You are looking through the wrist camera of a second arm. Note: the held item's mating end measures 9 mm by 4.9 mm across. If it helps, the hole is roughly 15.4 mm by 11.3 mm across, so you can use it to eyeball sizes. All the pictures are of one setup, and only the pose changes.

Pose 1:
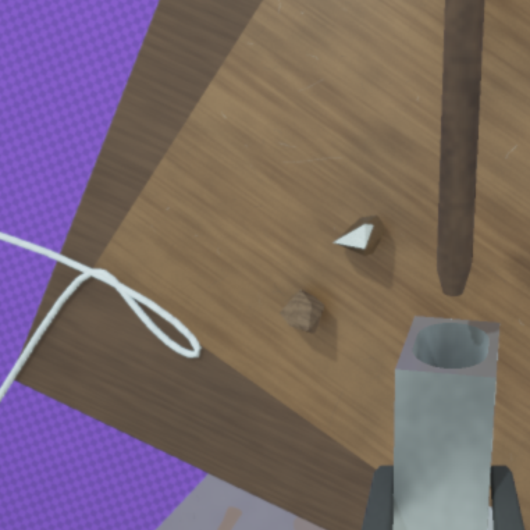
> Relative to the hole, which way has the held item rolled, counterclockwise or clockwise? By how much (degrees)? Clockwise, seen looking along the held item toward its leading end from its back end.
0°
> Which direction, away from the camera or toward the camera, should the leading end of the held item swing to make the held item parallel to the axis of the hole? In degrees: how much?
0°
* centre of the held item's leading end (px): [453, 289]

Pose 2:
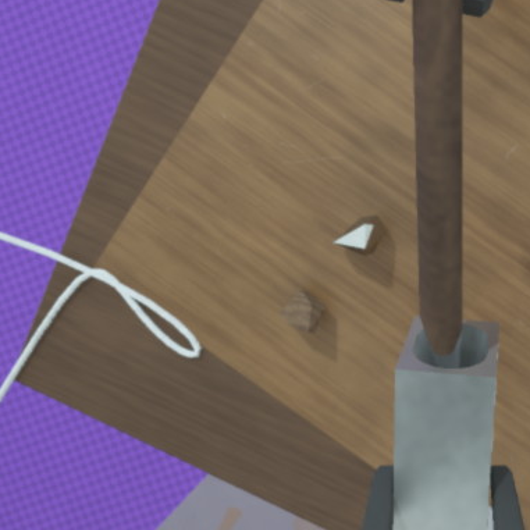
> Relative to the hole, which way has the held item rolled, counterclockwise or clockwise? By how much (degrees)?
24° counterclockwise
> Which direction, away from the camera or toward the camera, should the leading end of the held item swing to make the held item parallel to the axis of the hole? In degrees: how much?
4° toward
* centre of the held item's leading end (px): [440, 345]

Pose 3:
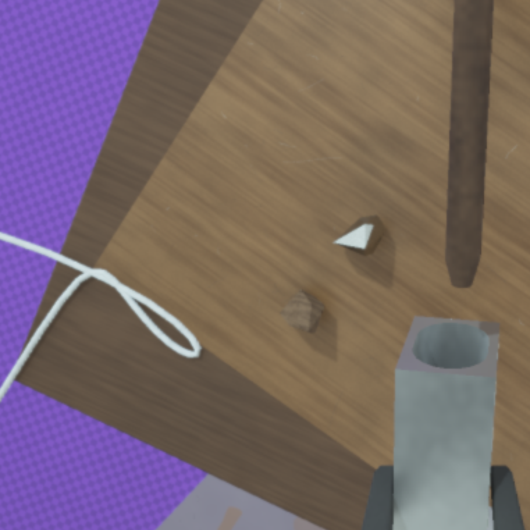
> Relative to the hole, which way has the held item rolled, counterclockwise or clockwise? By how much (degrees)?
0°
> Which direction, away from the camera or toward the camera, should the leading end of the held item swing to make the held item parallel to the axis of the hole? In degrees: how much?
0°
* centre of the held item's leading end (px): [462, 281]

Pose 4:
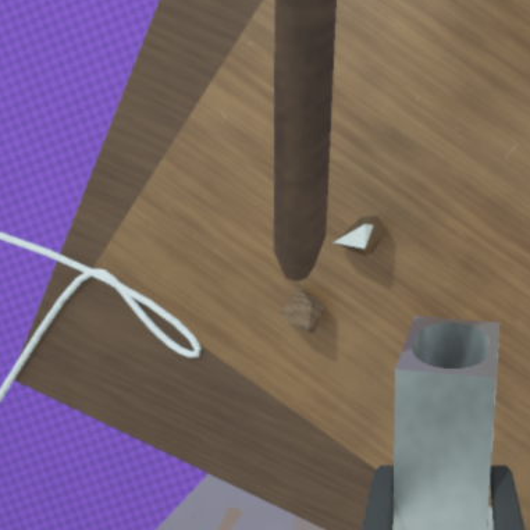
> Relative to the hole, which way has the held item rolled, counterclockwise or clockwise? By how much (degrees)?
2° clockwise
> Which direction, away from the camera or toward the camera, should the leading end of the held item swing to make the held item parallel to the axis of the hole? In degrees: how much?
12° toward
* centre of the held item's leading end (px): [299, 269]
